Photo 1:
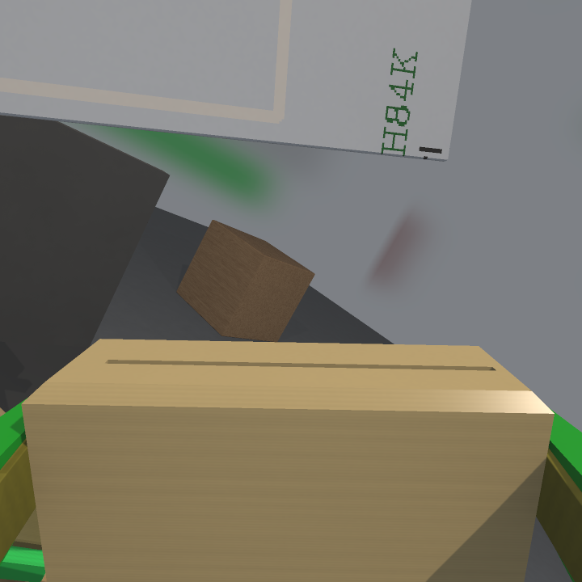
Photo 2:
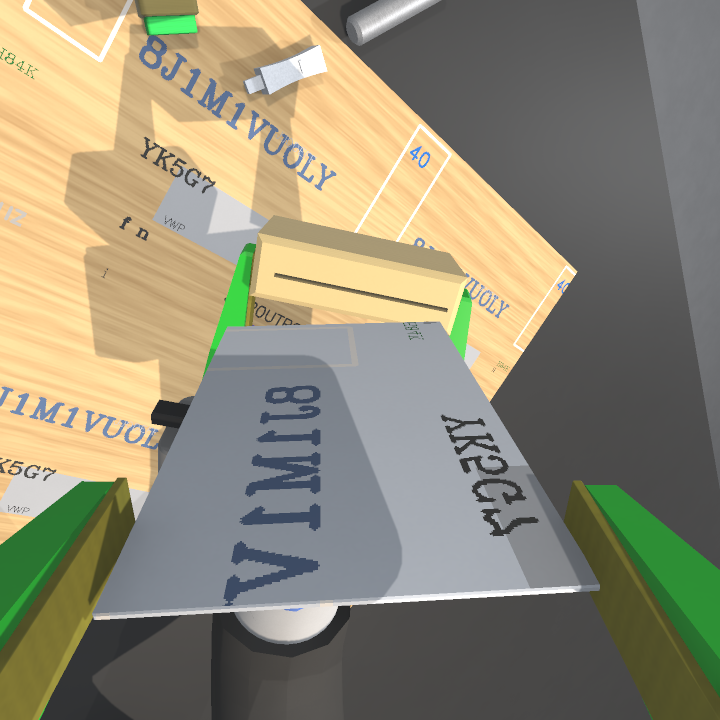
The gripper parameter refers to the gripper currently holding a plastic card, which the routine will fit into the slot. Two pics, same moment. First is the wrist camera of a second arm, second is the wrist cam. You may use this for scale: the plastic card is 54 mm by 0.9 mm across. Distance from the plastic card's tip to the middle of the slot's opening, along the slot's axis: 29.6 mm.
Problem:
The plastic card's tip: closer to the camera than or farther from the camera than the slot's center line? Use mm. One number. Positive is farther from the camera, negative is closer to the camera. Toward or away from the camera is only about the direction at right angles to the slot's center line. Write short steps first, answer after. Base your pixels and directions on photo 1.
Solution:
Photo 1: tip at (246, 140), slot at (300, 365)
Photo 2: tip at (334, 325), slot at (362, 292)
Let g be the gap along the axis, d the offset away from photo 1's camera, and s the offset to the right in photo 1
s ≈ -7.3 mm
In photo 1 it looks 26.6 mm out along the axis: 0.92 g + 0.4 d + 0.03 s = 26.6
In photo 2 it looks 7.9 mm out along the axis: 0.29 g - 0.93 d + 0.21 s = 7.9
Solving: g = 29.6 mm, d = -0.9 mm
Answer: -0.9
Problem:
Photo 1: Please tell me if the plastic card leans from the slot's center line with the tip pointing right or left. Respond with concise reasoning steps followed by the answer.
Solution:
Tip at (246, 140)
10 mm back along its center line: (250, 50)
If it were straight, that would be at (245, 49)
The difference has a component of 5.0 px right
At about 8.68 px/mm, that's 5.0 / 8.68 = 0.6 mm
Its rear end leans asin(0.6 / 10) = 3° that way, so its tip points left
Answer: Left
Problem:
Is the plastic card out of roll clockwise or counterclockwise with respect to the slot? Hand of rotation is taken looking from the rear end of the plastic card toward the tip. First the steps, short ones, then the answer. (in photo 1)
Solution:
Across its tip, its midline runs from (8, 115) to (436, 160)
Matched to the slot, that would run from (33, 123) to (456, 157)
So it's rolled about 12° counterclockwise
Answer: Counterclockwise
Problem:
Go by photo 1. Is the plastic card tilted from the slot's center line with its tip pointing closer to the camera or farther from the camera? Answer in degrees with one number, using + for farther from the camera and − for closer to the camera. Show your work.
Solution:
If it were straight, the plastic card would be seen about 96° from end-on
It's seen about 96° from end-on
Its rear end leans 96 - 96 = 0°
Answer: 0
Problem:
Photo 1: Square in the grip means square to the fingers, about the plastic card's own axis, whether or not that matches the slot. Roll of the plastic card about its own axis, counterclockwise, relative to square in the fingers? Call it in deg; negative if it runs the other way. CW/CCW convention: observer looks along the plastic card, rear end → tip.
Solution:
1
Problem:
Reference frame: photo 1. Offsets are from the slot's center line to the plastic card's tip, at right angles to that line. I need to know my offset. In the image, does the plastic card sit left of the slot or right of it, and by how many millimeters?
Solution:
Left of it, 7.3 mm
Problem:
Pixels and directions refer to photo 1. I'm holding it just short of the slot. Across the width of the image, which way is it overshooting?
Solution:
To the left.
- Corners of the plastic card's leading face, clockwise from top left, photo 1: (6, 115), (438, 160), (434, 160), (10, 116)
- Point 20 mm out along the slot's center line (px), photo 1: (304, 220)
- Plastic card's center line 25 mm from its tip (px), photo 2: (337, 365)
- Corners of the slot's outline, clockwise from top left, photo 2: (277, 273), (445, 307), (444, 311), (277, 277)
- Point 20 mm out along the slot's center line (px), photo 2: (363, 314)
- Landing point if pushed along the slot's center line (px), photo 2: (338, 291)
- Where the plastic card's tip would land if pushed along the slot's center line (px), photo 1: (247, 367)
